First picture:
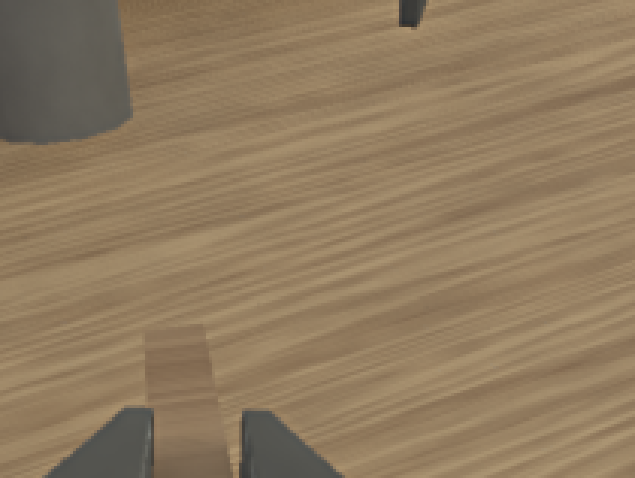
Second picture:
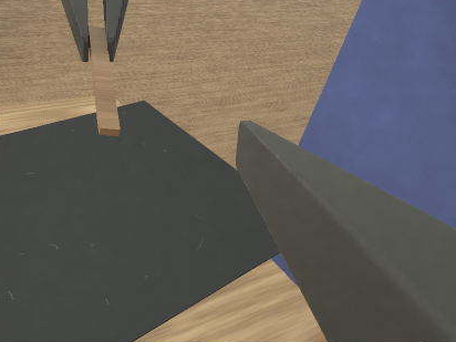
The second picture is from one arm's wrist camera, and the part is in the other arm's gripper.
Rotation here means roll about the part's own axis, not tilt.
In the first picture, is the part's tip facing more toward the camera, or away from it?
Away
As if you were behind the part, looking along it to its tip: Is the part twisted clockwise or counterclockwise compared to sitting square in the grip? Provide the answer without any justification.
Counterclockwise
